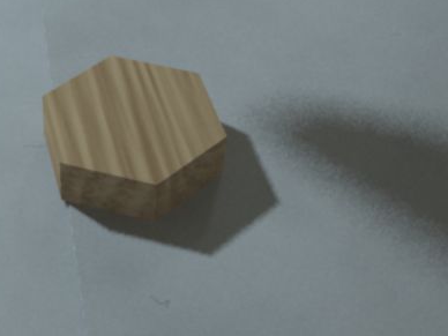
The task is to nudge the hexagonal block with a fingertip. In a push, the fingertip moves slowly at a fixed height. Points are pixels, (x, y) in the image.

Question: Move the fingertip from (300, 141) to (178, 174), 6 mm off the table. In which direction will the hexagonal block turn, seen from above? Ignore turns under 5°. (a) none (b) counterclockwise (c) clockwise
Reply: c
